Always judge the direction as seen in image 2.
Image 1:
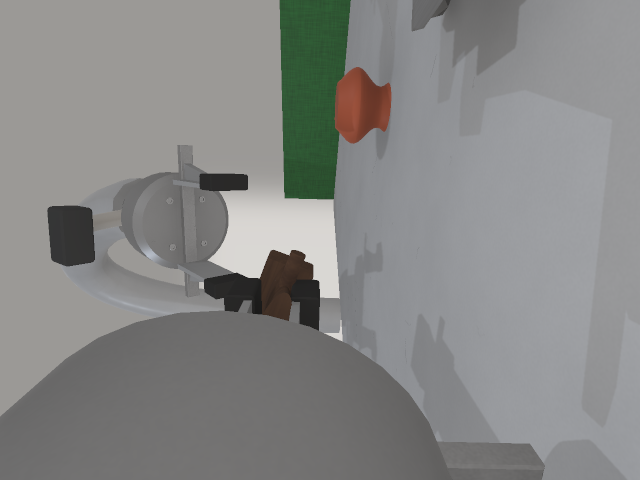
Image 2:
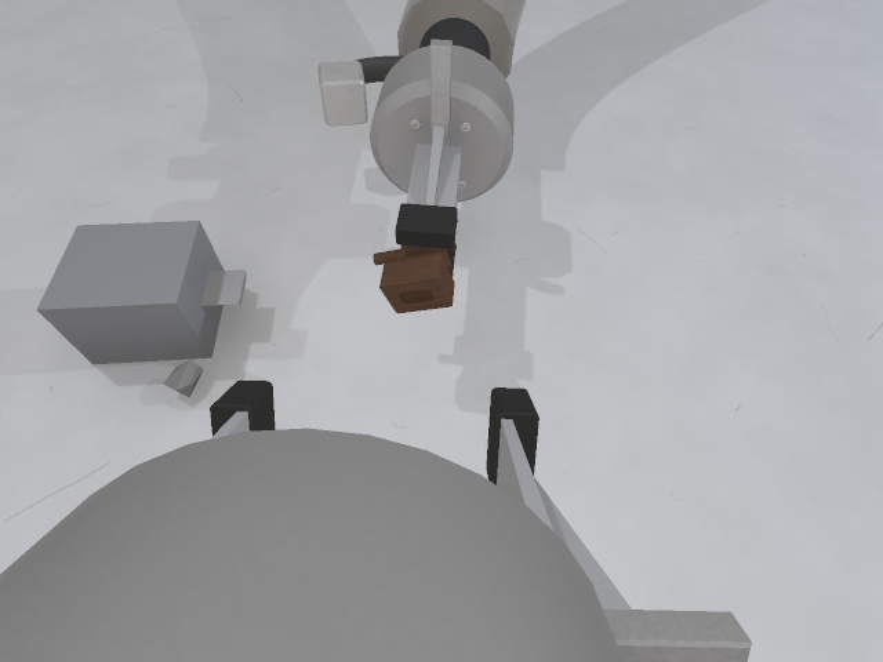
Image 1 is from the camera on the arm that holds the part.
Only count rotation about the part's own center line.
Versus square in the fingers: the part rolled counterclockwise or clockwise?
counterclockwise

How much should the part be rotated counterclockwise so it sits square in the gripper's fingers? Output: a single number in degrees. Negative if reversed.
-19
